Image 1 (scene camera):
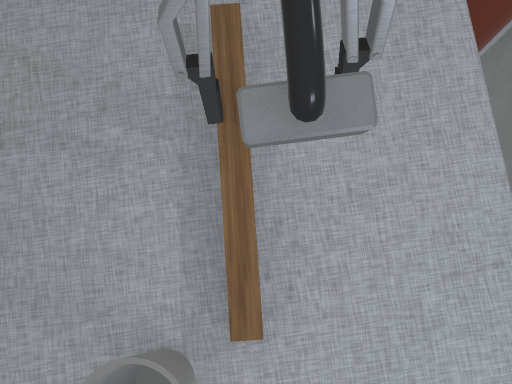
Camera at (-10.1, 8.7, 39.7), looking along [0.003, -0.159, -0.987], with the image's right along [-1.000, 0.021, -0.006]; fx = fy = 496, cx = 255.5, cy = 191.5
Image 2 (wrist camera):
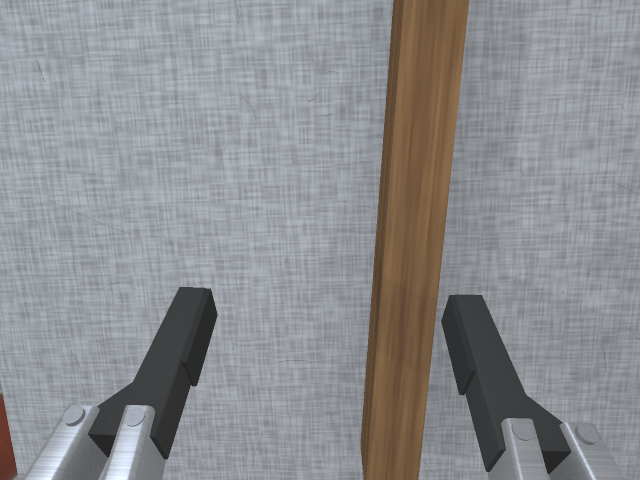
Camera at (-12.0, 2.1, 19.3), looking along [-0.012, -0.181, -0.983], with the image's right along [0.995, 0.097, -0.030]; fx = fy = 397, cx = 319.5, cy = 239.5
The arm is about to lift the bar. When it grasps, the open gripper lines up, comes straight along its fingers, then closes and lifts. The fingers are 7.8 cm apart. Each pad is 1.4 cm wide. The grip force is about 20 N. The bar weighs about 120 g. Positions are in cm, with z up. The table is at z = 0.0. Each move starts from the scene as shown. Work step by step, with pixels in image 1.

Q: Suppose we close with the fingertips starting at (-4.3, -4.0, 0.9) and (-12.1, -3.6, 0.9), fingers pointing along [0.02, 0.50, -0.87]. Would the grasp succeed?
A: Open fingertips: (184, 116) and (280, 118)
Their height above the table: 0.9 cm
Way in: clear.
The fingers overlap it by 3.1 cm from their tips.
Width at the pads: 2.5 cm
Once gripped, the pads press on it about 5° from head-on.
Weight: about 120 g
Center of mass: (236, 167)
The pads can hold that.
Answer: Yes.

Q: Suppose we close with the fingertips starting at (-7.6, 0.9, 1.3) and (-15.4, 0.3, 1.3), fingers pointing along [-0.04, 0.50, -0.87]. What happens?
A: Open fingertips: (226, 173) and (324, 163)
Their height above the table: 1.3 cm
Way in: a finger hits the bar at (218, 145).
Answer: A finger hits the bar on the way in.

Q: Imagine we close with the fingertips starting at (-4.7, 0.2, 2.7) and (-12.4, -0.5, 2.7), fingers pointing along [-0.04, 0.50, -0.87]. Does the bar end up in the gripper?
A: Open fingertips: (186, 160) and (287, 150)
Their height above the table: 2.7 cm
Way in: clear.
The fingers overlap it by 1.0 cm from their tips.
Width at the pads: 2.4 cm
Once gripped, the pads press on it head-on.
Weight: about 120 g
Center of mass: (236, 167)
The pads can hold that.
Answer: Yes.

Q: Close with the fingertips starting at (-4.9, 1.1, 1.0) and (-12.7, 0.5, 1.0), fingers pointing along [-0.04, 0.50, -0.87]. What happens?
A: Open fingertips: (192, 177) and (289, 167)
Their height above the table: 1.0 cm
Way in: clear.
The fingers overlap it by 2.9 cm from their tips.
Width at the pads: 2.4 cm
Once gripped, the pads press on it head-on.
Weight: about 120 g
Center of mass: (236, 167)
The pads can hold that.
Answer: It's held firmly, and lifts cleanly.

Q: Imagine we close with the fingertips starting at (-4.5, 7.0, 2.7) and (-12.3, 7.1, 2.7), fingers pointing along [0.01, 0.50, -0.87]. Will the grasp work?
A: Open fingertips: (184, 250) and (289, 250)
Their height above the table: 2.7 cm
Way in: clear.
The fingers overlap it by 0.9 cm from their tips.
Width at the pads: 2.4 cm
Once gripped, the pads press on it head-on.
Weight: about 120 g
Center of mass: (236, 167)
The pads can hold that.
Answer: Yes.
